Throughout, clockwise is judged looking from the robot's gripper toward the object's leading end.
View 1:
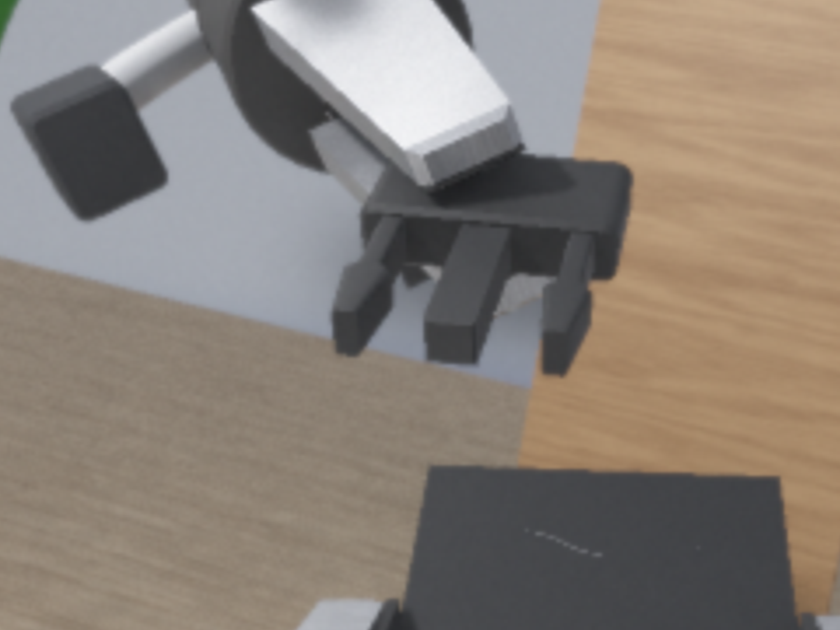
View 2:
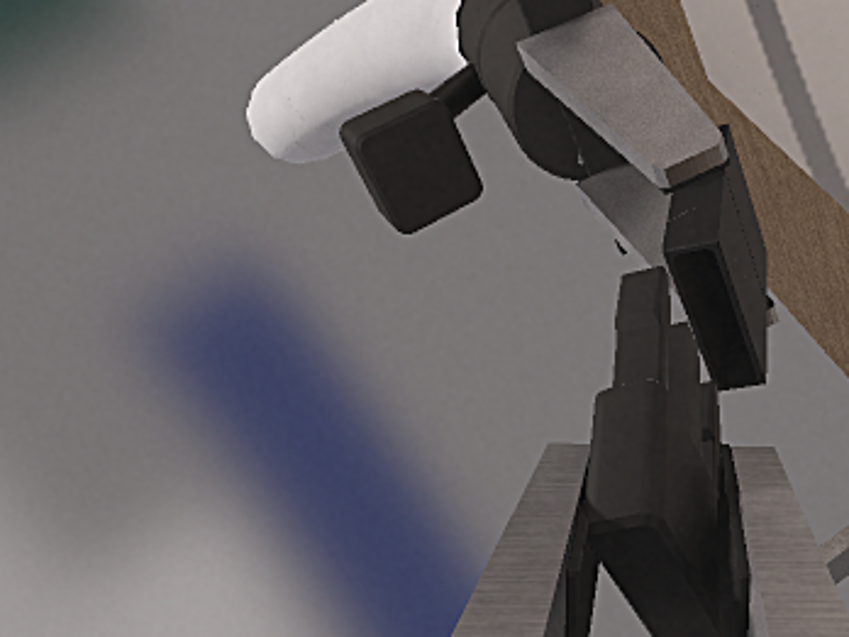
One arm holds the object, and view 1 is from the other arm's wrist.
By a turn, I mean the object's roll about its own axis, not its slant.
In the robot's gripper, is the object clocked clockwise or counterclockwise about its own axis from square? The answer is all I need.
Counterclockwise
